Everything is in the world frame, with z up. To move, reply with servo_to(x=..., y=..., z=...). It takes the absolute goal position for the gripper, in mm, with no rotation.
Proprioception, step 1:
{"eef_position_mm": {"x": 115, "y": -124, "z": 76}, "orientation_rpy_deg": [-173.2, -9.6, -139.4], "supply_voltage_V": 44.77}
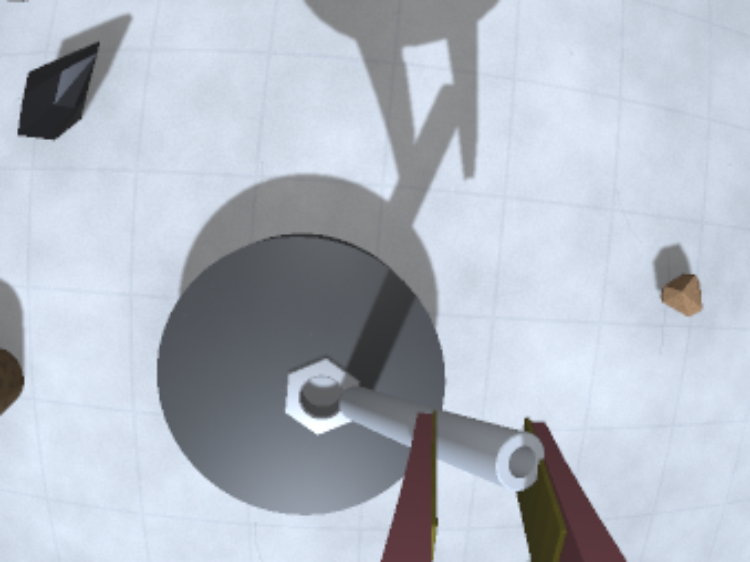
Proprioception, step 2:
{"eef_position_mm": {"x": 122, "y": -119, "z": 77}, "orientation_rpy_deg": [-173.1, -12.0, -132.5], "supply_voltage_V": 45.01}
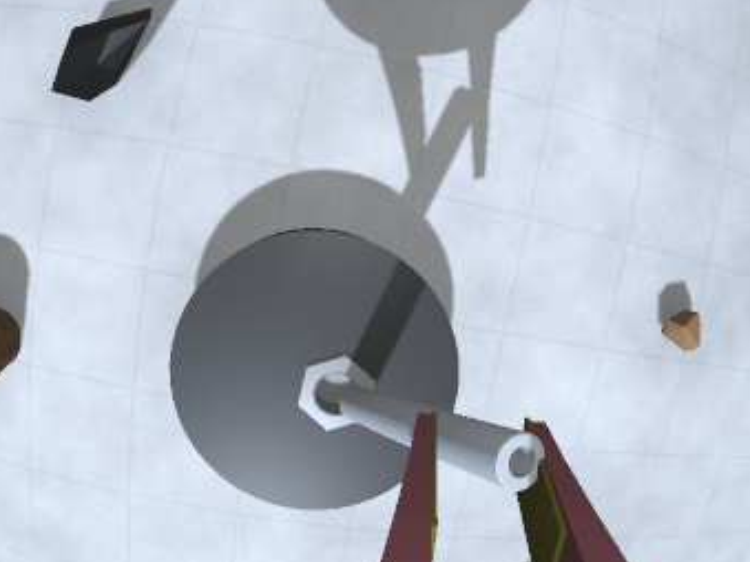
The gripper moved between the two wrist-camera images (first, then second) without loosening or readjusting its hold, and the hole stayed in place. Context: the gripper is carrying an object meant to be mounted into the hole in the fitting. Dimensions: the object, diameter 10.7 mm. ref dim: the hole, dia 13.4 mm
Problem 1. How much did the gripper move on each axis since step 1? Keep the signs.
{"x": 7, "y": 5, "z": 1}
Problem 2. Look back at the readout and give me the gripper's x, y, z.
{"x": 122, "y": -119, "z": 77}
